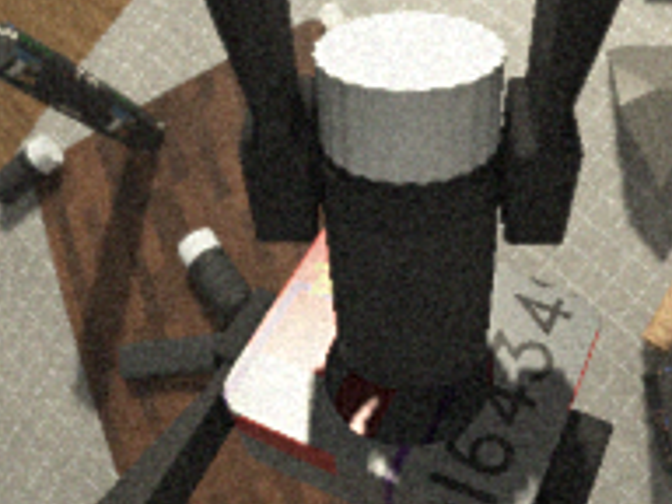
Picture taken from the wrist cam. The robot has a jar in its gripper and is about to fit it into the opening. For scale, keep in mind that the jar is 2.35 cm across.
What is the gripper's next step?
Tilt the jar's rear end 12° closer to the camera, pivoting on its leading end. Shift the jar 3.7 mm closer to the camera. Then guide it straight in.
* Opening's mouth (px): (408, 368)
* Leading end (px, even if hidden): (412, 341)
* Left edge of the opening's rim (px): (323, 368)
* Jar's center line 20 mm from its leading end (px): (411, 241)
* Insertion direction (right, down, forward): [-0.01, 0.52, 0.86]
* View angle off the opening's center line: 30°
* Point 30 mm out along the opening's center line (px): (409, 247)
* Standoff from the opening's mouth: 2.1 mm
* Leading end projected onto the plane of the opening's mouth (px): (412, 348)
